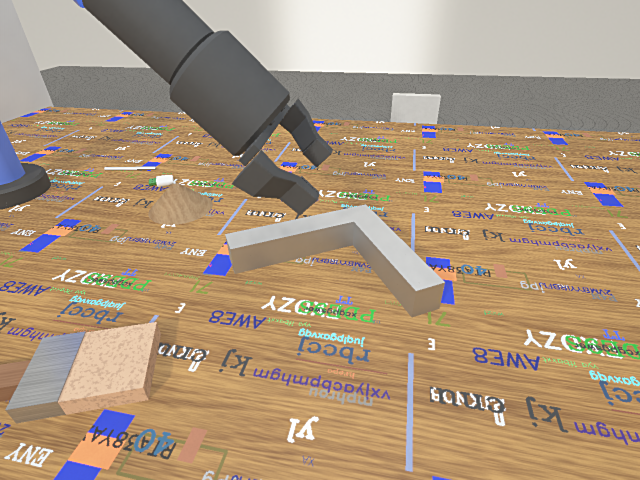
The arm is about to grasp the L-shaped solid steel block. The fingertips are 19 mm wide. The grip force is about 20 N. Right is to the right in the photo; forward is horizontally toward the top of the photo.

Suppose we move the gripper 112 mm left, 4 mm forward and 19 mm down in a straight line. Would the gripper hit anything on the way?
No
